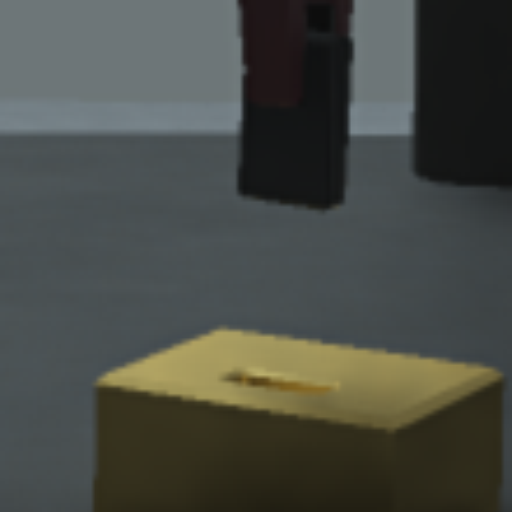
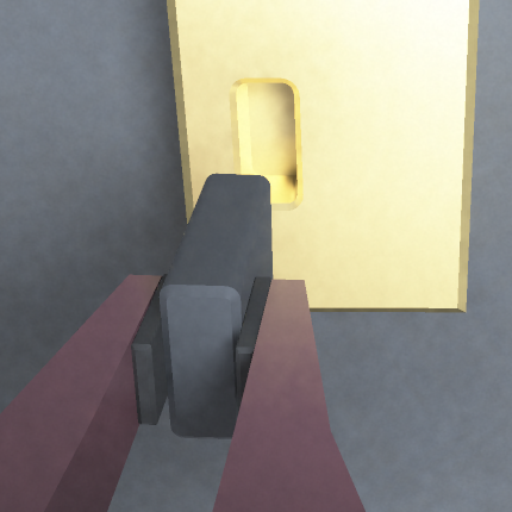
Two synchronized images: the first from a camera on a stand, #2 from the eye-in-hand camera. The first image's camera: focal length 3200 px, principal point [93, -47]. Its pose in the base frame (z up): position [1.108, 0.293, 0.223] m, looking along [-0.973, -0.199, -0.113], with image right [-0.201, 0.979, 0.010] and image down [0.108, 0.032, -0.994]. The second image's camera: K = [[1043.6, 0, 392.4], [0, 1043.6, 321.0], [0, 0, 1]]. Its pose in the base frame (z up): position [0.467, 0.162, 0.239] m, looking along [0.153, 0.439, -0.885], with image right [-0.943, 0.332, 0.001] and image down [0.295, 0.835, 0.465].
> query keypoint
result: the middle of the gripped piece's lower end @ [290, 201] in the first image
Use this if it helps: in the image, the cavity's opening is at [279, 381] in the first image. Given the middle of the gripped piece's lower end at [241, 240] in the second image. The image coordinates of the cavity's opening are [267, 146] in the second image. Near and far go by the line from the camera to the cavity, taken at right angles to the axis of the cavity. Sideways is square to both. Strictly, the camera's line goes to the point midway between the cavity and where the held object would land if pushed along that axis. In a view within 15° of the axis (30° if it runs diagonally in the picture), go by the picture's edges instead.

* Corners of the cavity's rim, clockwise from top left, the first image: [220, 379], [243, 369], [339, 383], [316, 393]
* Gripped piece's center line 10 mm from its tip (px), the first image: [293, 150]
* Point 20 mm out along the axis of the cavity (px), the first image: [281, 280]
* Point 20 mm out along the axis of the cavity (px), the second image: [253, 188]
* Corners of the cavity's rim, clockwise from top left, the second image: [234, 84], [293, 84], [297, 205], [242, 205]
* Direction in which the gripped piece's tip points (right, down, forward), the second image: [0.00, -0.50, 0.87]
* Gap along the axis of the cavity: 35.6 mm
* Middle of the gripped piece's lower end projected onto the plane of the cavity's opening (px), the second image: [268, 156]
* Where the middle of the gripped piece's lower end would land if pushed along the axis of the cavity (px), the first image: [287, 382]
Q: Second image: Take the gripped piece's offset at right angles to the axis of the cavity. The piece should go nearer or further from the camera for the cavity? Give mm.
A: Nearer, 1.5 mm.
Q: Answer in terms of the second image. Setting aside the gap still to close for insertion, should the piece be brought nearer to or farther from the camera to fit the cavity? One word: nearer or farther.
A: nearer
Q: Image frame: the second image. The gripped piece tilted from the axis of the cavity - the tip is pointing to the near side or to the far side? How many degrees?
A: 2° to the near side
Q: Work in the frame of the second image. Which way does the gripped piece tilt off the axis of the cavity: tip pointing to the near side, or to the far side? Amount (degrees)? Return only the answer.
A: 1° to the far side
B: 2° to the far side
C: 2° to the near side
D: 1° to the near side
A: C
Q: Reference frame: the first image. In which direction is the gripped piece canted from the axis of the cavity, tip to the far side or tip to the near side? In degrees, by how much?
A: 1° to the far side
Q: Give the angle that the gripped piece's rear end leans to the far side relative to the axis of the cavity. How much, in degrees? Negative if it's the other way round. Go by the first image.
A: -1
